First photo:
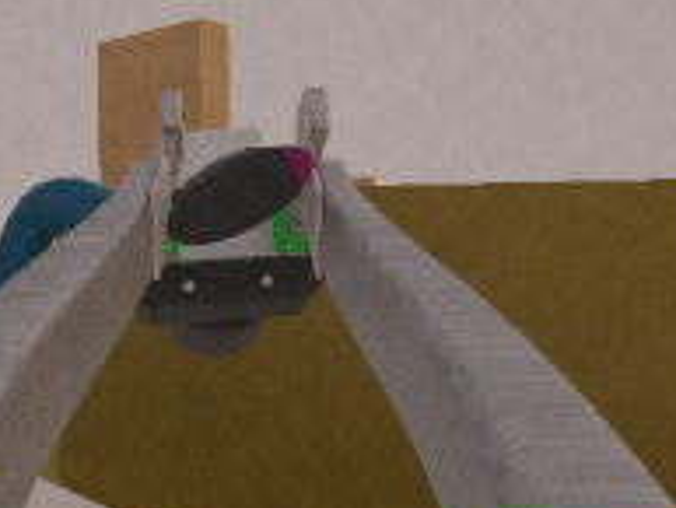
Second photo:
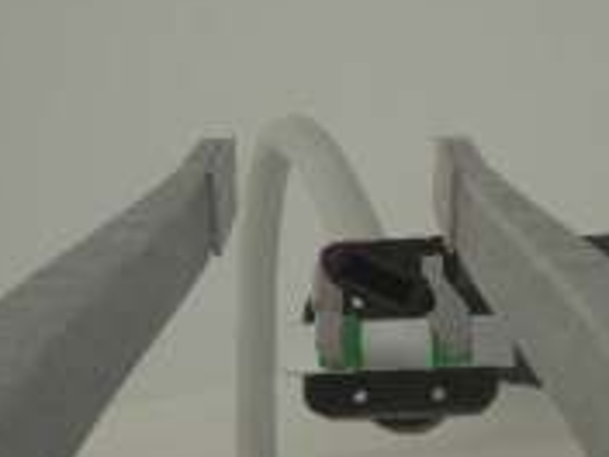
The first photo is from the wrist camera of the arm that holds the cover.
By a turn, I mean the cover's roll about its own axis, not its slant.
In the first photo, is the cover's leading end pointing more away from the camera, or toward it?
away
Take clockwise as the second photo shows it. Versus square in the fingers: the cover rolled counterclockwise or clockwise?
clockwise
